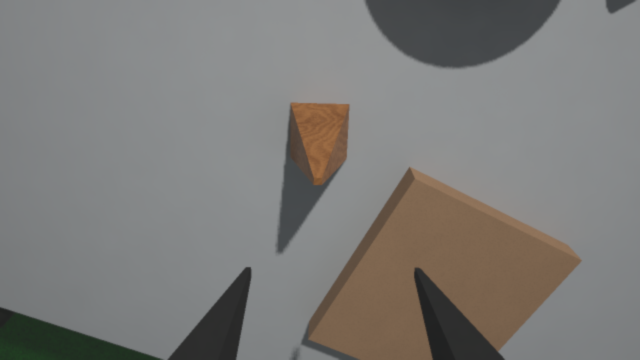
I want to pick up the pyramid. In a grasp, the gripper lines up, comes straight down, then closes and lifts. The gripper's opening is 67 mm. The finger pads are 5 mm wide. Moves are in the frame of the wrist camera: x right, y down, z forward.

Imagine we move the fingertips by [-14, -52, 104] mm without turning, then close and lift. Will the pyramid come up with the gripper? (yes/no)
yes

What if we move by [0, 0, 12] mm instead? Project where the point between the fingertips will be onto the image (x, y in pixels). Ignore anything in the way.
[331, 265]

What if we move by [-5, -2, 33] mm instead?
[321, 253]

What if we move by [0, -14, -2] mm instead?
[332, 238]

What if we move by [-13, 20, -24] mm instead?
[299, 341]

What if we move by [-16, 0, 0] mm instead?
[294, 271]

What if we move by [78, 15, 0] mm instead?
[522, 307]

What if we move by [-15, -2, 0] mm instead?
[295, 266]

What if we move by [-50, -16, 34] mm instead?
[227, 224]
